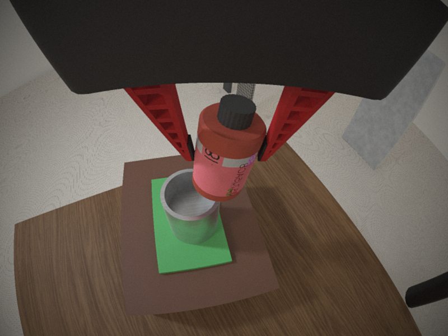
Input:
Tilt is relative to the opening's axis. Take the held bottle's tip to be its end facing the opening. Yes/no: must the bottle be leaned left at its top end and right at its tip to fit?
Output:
yes

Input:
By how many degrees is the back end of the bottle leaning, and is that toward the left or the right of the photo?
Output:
6°, toward the right.

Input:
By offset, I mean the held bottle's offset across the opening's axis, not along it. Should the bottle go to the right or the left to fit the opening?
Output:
It should go to the left.
